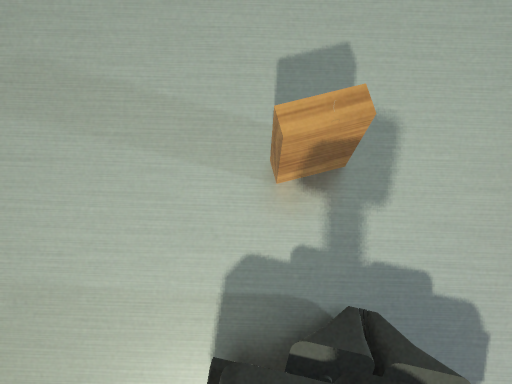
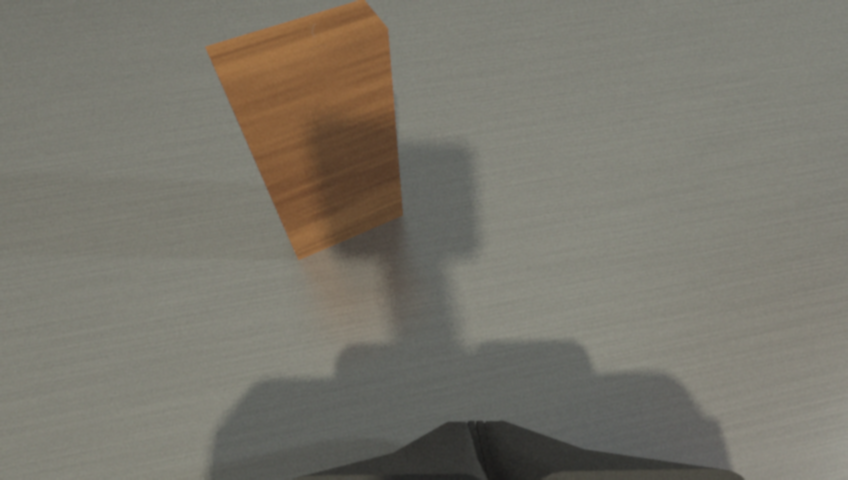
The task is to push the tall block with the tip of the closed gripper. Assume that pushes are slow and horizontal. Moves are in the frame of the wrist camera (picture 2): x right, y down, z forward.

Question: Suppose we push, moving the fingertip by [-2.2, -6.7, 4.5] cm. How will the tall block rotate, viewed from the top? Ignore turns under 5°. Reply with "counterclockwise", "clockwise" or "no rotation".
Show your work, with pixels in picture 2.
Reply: The push goes from [475, 454] to [388, 171].
In picture 2, it goes mostly up.
The center of mass is at [326, 149]. Projected to the push's height, it's at [340, 208].
The push's line passes right of the center of mass.
Pushing up, right of the center of mass, turns it counterclockwise.
Answer: counterclockwise
